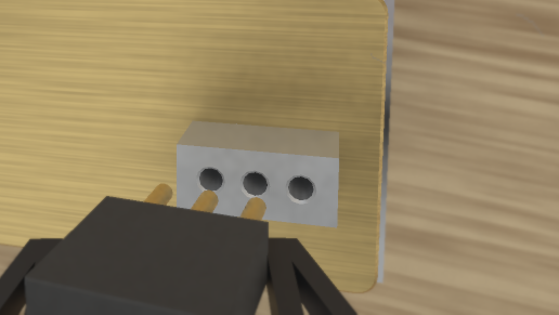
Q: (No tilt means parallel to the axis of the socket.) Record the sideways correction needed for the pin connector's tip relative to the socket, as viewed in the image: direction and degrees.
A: Left, 5°
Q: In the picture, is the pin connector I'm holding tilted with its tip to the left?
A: No
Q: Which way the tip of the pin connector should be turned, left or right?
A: It should be turned to the left.
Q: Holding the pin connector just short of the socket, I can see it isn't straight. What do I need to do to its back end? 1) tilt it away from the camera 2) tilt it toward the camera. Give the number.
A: 2
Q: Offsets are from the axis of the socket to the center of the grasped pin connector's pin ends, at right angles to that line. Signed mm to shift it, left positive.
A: -6 mm
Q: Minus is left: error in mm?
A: -6 mm
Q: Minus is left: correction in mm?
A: 6 mm
